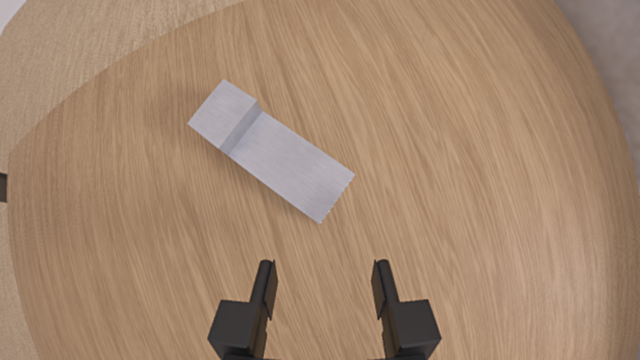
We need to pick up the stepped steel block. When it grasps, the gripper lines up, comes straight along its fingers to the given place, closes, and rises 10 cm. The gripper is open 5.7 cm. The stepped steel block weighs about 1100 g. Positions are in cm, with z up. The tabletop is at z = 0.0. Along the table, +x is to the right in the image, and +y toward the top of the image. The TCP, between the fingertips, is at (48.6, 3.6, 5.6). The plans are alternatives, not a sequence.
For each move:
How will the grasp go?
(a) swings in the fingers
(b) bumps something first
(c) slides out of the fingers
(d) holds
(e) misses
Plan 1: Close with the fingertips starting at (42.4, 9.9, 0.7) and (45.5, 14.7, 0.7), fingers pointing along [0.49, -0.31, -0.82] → d
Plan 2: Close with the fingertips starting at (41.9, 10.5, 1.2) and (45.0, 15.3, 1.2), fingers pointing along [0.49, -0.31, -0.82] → d
